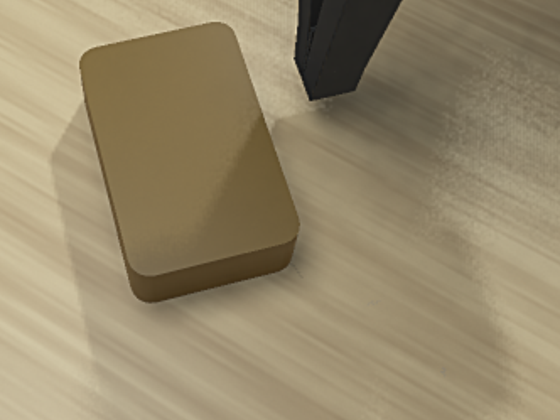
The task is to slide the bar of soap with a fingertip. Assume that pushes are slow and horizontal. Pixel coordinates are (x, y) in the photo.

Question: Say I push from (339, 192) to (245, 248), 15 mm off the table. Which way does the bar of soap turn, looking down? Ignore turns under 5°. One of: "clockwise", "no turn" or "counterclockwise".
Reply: clockwise
